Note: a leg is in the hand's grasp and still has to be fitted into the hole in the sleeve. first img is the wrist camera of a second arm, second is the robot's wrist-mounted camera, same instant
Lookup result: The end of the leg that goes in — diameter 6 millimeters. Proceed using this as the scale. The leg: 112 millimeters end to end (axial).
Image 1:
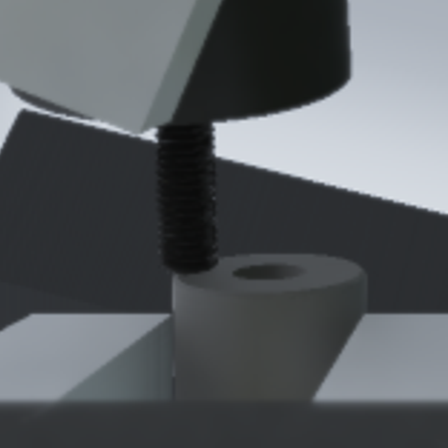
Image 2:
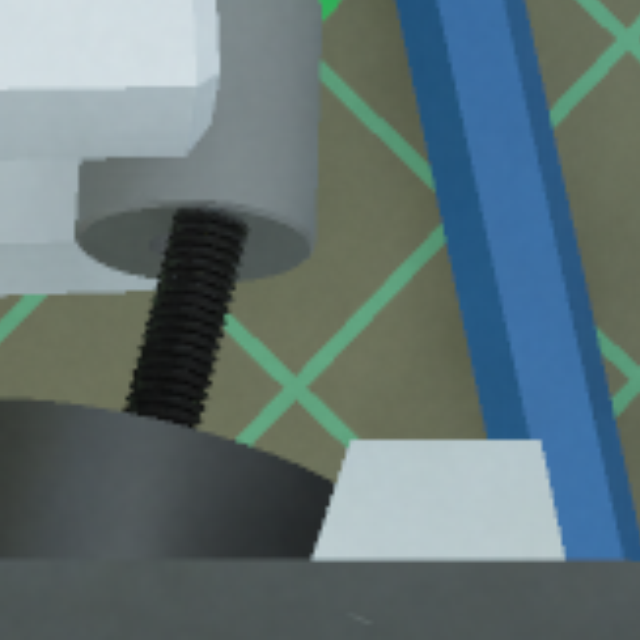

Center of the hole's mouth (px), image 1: (269, 272)
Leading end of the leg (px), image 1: (188, 263)
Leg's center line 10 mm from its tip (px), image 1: (186, 169)
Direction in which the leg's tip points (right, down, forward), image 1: [-0.02, 0.96, 0.27]
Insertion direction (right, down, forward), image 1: [0.00, 1.00, 0.09]
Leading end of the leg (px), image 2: (212, 219)
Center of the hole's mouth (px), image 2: (195, 246)
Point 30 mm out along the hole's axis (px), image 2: (176, 628)
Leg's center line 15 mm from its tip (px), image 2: (164, 407)
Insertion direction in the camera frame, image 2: [0.00, -0.92, 0.40]
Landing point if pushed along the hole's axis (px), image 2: (212, 211)
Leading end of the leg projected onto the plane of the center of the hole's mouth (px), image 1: (189, 270)
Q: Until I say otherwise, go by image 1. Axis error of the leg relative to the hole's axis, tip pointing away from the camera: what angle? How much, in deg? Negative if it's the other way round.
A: 11
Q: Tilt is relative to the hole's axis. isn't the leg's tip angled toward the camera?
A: no
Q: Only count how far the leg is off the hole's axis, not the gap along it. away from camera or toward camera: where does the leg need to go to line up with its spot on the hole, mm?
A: toward camera, 2.2 mm
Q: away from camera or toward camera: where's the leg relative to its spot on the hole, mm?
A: away from camera, 2.2 mm
